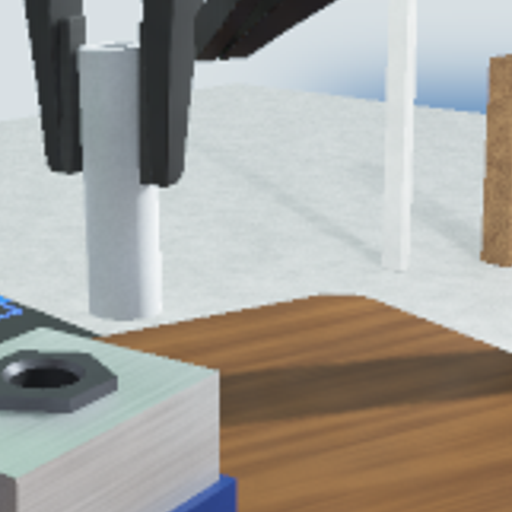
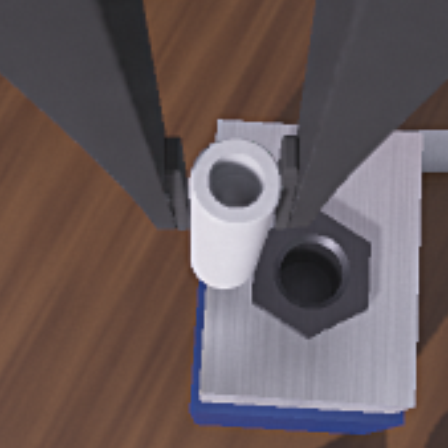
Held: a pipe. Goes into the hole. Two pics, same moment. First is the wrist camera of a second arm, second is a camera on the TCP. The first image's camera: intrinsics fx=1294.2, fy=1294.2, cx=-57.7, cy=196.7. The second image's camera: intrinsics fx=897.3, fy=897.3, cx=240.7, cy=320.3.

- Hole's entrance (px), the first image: (43, 373)
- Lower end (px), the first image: (125, 310)
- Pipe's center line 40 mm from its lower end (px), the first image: (116, 88)
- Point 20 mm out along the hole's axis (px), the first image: (39, 272)
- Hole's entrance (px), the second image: (311, 271)
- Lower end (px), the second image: (224, 255)
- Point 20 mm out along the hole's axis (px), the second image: (323, 248)
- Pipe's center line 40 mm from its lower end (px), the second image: (233, 196)
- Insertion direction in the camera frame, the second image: [-0.03, 0.16, 0.99]
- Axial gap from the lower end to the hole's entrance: 1.57 cm
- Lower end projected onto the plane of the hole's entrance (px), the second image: (223, 273)
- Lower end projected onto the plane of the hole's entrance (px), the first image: (126, 392)
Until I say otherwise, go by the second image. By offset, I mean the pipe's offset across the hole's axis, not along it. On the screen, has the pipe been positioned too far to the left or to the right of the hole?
It has been positioned too far to the left.
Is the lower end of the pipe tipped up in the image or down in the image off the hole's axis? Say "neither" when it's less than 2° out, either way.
neither
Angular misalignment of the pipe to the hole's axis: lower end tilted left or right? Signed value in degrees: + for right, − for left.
-2
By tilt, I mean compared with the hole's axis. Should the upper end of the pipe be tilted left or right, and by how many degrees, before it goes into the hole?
Left, 2 degrees
